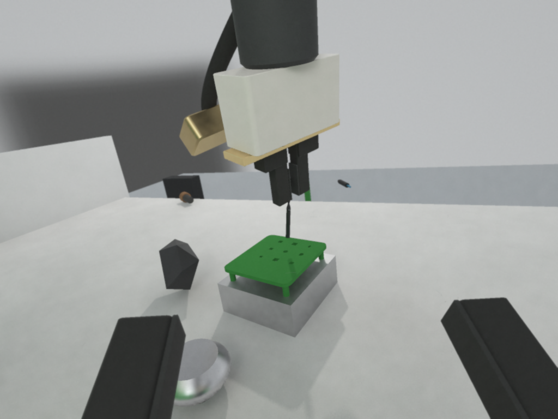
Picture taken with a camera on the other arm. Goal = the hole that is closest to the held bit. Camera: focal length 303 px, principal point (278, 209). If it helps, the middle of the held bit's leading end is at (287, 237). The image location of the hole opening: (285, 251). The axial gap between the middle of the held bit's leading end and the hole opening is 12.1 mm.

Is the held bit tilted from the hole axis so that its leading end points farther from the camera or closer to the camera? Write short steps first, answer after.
If it were straight, the held bit would be seen about 66° from end-on
It's seen about 77° from end-on
Its back end leans 77 - 66 = 11° farther from the camera, so its leading end points closer to the camera
Final answer: Closer
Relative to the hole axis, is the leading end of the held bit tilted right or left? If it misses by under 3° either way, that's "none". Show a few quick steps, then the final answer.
Leading end at (287, 237)
30 mm back along its center line: (288, 204)
If it were straight, that would be at (283, 205)
The difference has a component of 5.2 px right
At about 1.17 px/mm, that's 5.2 / 1.17 = 4.4 mm
Its back end leans asin(4.4 / 30) = 8° that way, so its leading end points left
Final answer: Left
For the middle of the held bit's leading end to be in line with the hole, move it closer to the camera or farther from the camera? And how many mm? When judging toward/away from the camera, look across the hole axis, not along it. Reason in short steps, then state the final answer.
Leading end at (287, 237), hole at (285, 251)
Gap along the axis ≈ 12.1 mm
Pushed straight in, it lands at (289, 250)
Its miss has a component of 0.8 px farther from the camera
Scale that way ≈ 0.51 px/mm
Offset = 0.8 / 0.51 = 1.6 mm
Final answer: Closer, 1.6 mm
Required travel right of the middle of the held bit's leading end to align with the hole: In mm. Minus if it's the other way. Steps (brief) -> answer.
Leading end at (287, 237), hole at (285, 251)
Gap along the axis ≈ 12.1 mm
Pushed straight in, it lands at (289, 250)
Its miss has a component of 3.9 px right
Scale that way ≈ 1.12 px/mm
Offset = 3.9 / 1.12 = 3.5 mm
Final answer: -3.5
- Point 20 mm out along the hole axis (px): (282, 230)
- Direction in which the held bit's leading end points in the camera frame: [-0.02, 0.99, 0.14]
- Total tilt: 14°
